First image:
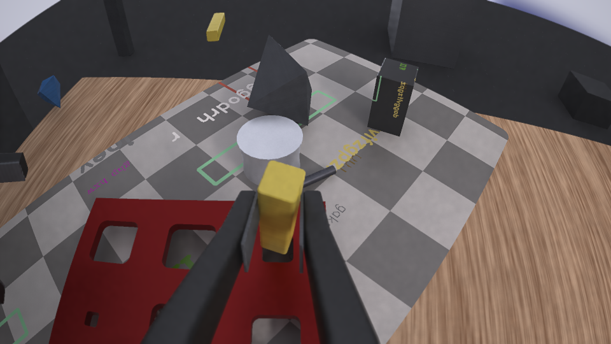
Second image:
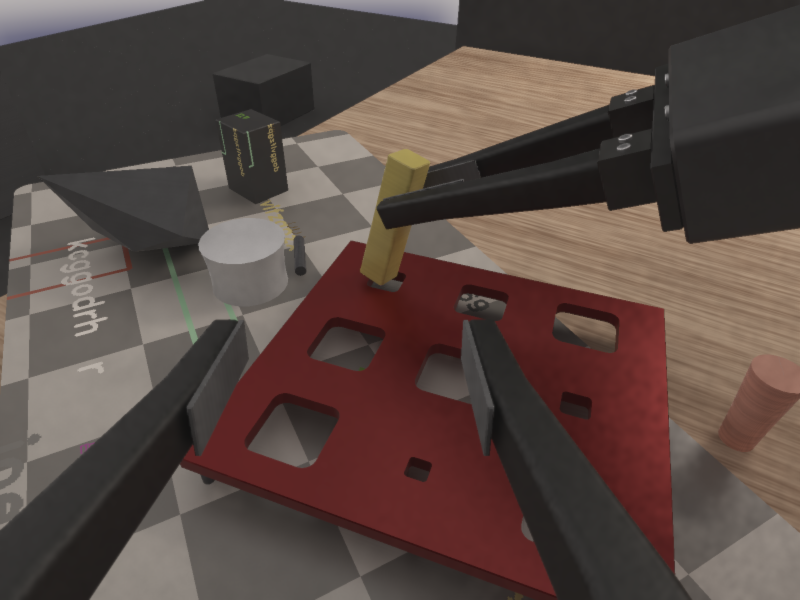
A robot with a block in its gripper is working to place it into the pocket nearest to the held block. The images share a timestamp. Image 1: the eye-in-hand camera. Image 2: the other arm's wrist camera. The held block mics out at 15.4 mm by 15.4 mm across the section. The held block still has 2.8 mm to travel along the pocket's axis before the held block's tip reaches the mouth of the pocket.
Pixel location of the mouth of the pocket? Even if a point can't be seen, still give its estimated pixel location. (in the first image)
x=277, y=248

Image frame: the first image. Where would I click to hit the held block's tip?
x=277, y=238

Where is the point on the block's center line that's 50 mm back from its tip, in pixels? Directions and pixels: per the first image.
x=280, y=200

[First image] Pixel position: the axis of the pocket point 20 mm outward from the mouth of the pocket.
x=276, y=229

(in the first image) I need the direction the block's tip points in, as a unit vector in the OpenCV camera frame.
[-0.10, 0.50, 0.86]

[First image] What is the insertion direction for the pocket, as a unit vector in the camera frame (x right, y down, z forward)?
[-0.02, 0.66, 0.75]

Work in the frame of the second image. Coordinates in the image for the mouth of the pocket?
x=386, y=279

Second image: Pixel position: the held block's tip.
x=378, y=273

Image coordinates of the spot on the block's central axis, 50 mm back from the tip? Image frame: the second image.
x=400, y=191

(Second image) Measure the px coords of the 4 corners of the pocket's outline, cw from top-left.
x=377, y=267, x=407, y=274, x=396, y=293, x=365, y=285

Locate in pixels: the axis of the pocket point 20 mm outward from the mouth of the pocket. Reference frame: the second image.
x=386, y=248

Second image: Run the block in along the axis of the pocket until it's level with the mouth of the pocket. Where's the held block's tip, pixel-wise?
x=378, y=278

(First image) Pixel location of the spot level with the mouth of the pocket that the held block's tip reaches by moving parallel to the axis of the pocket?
x=277, y=241

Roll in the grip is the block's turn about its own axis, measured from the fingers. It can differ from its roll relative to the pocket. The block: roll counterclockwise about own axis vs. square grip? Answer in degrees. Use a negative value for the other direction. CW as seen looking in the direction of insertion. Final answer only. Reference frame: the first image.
-17

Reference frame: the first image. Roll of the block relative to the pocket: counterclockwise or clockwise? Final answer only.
clockwise

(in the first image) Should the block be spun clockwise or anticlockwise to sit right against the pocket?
anticlockwise

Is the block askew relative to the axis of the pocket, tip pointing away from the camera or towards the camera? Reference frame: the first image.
away

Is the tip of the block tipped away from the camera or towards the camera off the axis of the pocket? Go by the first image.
away

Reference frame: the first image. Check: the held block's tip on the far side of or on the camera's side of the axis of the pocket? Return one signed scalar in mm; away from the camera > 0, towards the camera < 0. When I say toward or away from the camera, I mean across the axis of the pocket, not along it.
5

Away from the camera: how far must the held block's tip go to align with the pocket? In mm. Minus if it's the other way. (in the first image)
-5

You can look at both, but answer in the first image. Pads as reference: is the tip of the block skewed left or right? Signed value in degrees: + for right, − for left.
-6

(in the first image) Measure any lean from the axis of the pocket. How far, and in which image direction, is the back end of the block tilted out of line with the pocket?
3° to the right

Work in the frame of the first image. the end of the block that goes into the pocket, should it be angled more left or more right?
right
